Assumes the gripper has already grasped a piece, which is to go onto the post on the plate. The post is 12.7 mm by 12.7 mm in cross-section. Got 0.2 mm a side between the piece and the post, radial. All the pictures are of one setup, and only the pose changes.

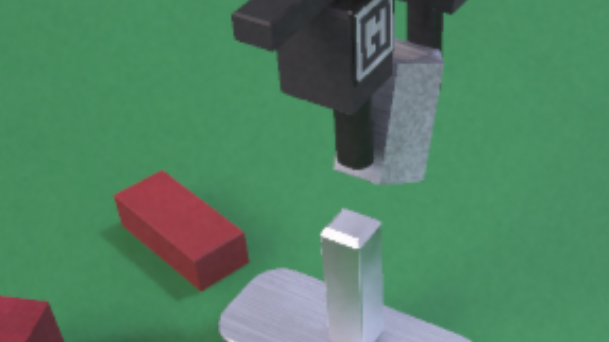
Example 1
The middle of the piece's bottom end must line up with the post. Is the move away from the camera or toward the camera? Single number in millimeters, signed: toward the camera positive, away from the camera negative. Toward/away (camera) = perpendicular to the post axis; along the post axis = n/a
2
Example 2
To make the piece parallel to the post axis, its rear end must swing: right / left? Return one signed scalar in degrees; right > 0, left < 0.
-10
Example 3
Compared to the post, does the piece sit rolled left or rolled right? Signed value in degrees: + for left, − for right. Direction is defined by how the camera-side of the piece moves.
0
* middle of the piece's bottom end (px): (378, 166)

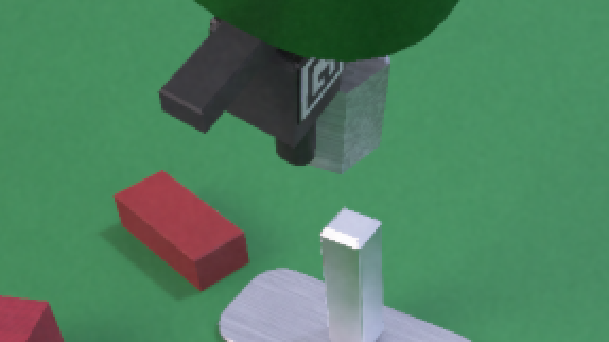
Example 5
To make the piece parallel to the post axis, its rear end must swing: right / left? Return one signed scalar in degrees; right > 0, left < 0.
-4
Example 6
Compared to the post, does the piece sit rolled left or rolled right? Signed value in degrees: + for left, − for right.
-14
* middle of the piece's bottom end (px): (328, 131)

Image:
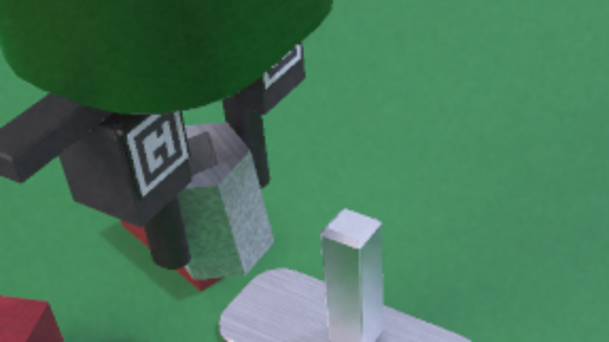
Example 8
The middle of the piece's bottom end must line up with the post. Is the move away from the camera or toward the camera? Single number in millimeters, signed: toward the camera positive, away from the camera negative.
-8
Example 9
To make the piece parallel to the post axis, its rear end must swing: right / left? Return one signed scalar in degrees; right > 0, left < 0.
5
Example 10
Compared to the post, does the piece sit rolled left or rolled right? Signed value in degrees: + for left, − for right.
30
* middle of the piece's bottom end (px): (223, 246)

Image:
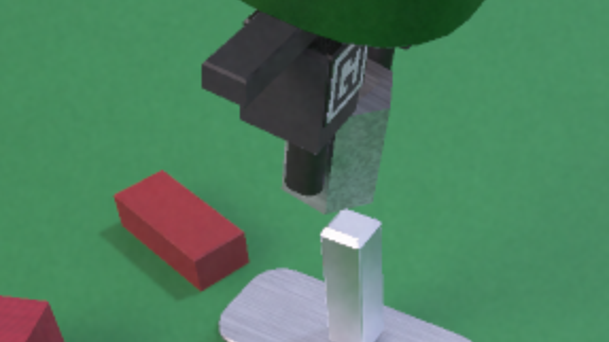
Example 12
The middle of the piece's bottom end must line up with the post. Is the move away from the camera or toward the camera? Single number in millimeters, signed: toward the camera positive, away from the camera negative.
-4
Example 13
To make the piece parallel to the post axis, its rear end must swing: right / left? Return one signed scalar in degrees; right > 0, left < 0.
-9
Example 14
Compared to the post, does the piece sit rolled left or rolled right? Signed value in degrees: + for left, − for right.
4
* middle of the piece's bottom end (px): (329, 178)

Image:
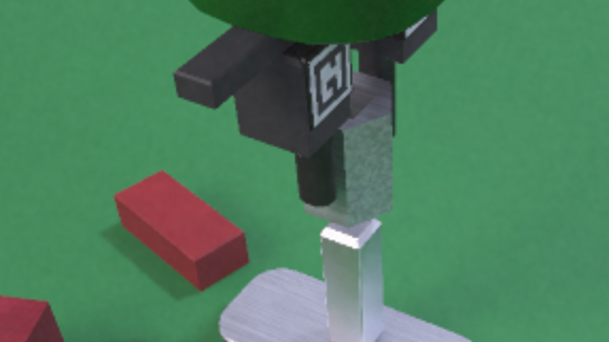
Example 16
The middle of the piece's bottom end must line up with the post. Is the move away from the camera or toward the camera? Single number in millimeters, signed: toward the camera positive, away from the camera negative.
0
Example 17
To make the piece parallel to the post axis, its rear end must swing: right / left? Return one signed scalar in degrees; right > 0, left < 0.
0
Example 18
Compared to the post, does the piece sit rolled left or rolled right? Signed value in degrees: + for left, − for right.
0
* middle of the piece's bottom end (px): (349, 196)

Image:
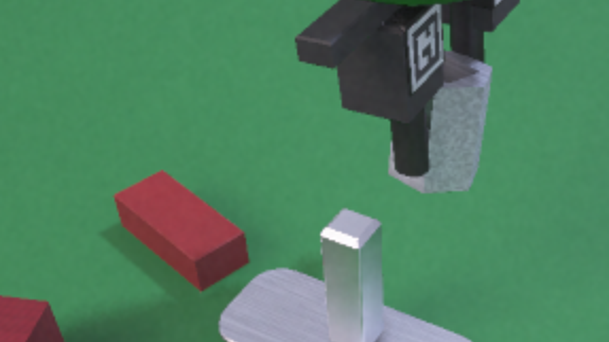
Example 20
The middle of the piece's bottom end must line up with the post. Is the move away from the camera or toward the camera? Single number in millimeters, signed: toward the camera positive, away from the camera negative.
16
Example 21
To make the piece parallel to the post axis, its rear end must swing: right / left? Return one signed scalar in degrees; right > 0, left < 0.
-5
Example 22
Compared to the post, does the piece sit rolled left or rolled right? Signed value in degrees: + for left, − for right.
16
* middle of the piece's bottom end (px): (433, 172)
